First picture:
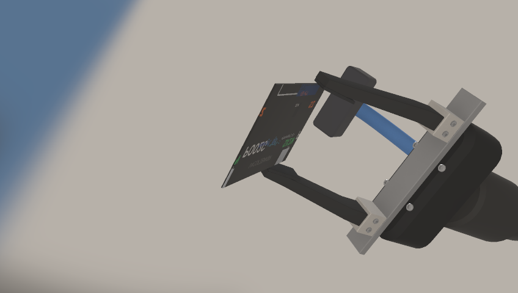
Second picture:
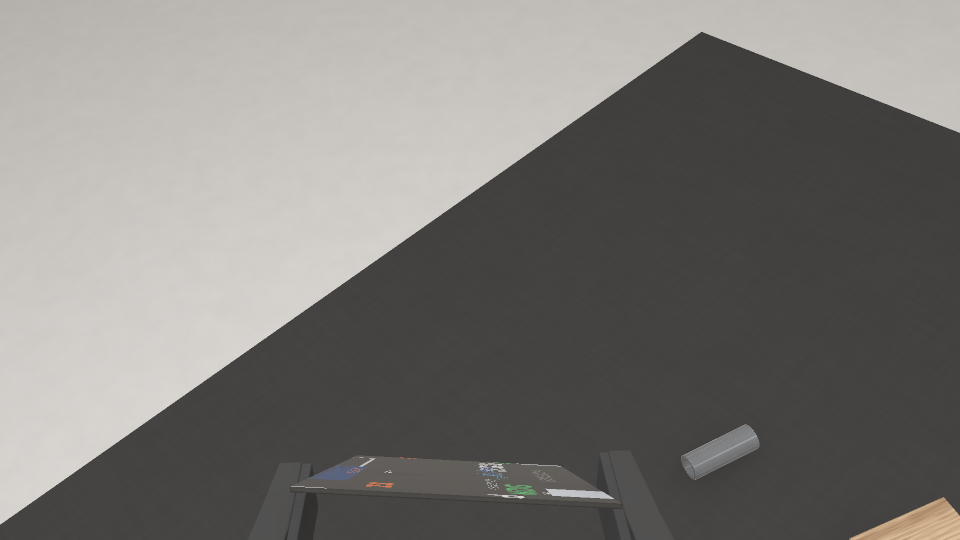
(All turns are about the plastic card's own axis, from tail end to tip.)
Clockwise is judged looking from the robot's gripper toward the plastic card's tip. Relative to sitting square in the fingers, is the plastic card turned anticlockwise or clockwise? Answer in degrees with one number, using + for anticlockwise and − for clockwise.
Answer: -5
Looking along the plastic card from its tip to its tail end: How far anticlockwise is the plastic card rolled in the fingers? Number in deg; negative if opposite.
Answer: 5
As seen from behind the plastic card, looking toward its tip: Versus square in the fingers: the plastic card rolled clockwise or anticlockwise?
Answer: clockwise
